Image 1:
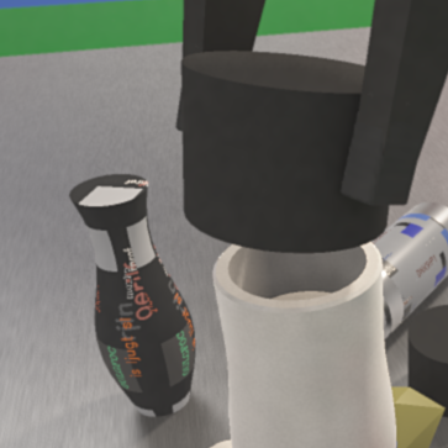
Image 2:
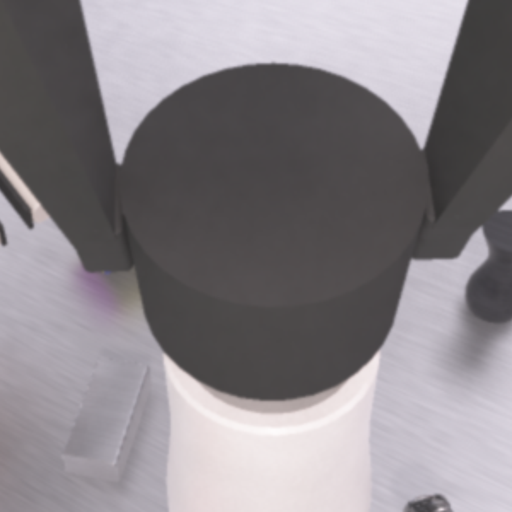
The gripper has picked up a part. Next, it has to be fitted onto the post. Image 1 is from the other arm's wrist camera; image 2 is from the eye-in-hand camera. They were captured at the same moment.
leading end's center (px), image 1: (287, 214)
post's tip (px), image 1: (298, 261)
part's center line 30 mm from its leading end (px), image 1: (295, 74)
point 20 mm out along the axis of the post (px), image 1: (290, 182)
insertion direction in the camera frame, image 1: [0.01, 0.83, 0.56]
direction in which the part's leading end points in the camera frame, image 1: [-0.11, 0.89, 0.44]
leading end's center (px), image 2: (267, 282)
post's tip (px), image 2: (269, 338)
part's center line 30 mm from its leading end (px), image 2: (270, 176)
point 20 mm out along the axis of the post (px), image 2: (270, 263)
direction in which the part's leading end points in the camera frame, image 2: [0.07, 0.57, 0.82]
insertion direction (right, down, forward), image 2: [0.07, 0.71, 0.70]
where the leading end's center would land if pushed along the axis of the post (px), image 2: (267, 330)
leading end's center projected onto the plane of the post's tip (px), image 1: (293, 265)
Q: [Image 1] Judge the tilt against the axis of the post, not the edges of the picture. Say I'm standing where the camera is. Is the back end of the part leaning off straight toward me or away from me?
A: Away
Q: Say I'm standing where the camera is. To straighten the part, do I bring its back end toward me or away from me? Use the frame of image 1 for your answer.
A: Toward
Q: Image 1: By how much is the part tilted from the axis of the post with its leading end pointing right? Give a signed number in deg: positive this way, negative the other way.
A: -8
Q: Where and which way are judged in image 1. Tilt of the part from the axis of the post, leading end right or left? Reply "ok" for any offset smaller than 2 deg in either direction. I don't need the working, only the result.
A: left
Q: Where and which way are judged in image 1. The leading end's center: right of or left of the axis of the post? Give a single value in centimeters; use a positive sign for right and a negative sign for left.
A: -0.1
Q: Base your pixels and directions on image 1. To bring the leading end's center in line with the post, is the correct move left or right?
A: right
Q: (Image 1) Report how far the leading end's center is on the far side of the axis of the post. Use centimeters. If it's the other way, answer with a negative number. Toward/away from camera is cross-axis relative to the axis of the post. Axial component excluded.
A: -0.1
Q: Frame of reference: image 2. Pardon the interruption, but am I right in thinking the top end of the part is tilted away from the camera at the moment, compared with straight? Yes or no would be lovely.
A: No
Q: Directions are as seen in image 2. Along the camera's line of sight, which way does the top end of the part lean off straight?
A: Toward the camera
